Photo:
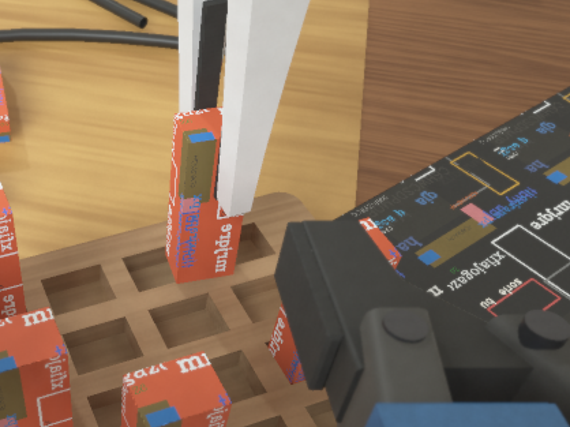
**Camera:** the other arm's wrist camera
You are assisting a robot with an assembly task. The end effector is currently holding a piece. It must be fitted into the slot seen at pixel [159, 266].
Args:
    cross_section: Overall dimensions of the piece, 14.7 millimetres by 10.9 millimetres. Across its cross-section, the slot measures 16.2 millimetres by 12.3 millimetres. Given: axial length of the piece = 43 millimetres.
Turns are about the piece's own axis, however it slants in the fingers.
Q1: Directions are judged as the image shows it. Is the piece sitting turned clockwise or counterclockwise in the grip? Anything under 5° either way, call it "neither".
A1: Clockwise
